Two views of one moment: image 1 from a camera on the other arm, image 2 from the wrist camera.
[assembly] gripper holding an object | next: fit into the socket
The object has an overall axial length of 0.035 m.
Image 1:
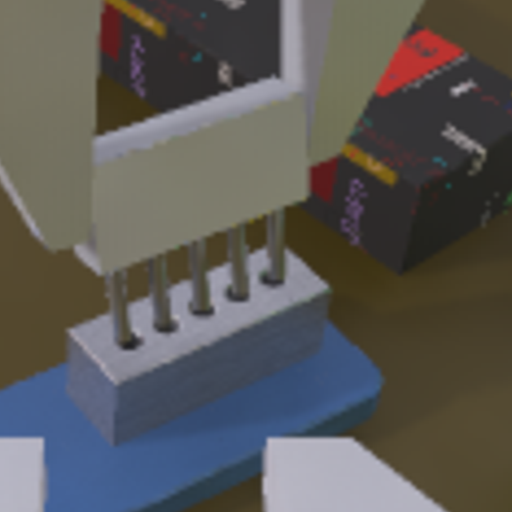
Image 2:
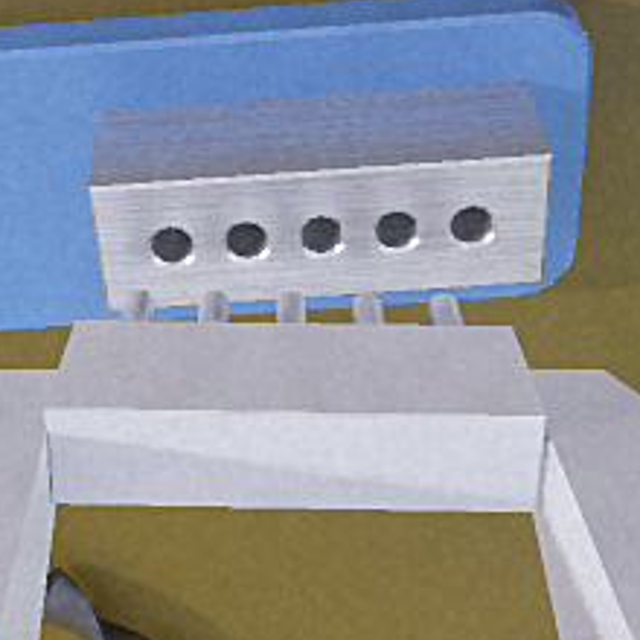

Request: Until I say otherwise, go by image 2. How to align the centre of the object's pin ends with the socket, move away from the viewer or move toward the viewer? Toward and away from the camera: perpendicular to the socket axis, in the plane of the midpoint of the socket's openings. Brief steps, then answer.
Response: Image 2: leading end at [290, 305], socket at [321, 237]
Image 1: leading end at [202, 306], socket at [202, 307]
Let g be the gap along the axis, d the offset away from image 2's camera, and s the offset to the right in image 2
s ≈ -3.9 mm
In image 2 it looks 6.7 mm out along the axis: 0.55 g + 0.83 d + 0.02 s = 6.7
In image 1 it looks 0.2 mm out along the axis: 0.74 g - 0.5 d + 0.44 s = 0.2
Solving: g = 5.6 mm, d = 4.5 mm
Answer: toward
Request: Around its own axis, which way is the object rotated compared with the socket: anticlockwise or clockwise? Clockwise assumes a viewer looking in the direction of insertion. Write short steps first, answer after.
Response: Across its leading end, its midline runs from [125, 302] to [457, 307]
Matched to the socket, that would run from [126, 314] to [457, 295]
So it's rolled about 4° clockwise
Answer: clockwise
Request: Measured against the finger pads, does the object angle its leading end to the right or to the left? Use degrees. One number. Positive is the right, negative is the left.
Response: 2
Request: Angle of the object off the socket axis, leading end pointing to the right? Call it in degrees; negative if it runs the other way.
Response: 1
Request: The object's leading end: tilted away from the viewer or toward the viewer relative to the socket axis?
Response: away
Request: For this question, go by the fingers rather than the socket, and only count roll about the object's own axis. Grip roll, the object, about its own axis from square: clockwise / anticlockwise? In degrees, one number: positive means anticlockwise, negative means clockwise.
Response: 0
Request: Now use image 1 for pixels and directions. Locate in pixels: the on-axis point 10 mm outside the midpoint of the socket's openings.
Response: [206, 265]
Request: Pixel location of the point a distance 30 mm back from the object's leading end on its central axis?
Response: [186, 150]
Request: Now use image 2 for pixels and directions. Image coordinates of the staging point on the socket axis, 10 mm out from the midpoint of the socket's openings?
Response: [327, 292]
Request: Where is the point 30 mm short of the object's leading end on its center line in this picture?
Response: [293, 433]
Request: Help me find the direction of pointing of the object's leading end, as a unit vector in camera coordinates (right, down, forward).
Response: [0.03, -0.42, 0.91]
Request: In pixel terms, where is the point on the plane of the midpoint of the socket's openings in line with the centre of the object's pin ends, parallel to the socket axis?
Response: [288, 274]
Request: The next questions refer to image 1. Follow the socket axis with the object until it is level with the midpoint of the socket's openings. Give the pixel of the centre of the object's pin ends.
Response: [199, 329]
